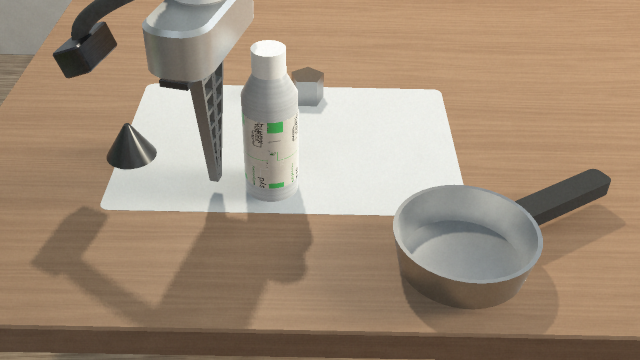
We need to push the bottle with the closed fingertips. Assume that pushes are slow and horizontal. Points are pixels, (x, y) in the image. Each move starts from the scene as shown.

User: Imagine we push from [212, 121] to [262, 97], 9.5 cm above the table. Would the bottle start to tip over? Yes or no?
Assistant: Yes

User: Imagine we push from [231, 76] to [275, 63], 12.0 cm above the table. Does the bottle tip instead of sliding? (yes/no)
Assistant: yes
